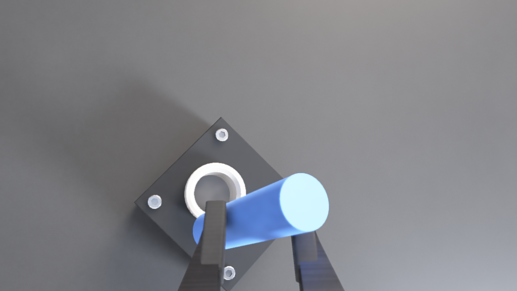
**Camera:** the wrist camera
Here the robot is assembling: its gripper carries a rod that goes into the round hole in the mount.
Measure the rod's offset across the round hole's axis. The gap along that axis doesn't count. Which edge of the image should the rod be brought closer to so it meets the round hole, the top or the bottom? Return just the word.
top
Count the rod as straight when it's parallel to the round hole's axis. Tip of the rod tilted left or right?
Left
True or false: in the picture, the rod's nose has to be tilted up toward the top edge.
True
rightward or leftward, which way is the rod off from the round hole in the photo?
leftward
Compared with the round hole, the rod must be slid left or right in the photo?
Right
